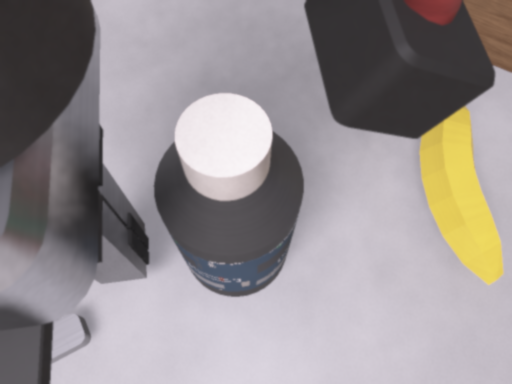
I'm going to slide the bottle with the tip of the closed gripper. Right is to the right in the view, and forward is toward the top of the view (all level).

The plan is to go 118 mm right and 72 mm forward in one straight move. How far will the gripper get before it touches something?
About 19 mm
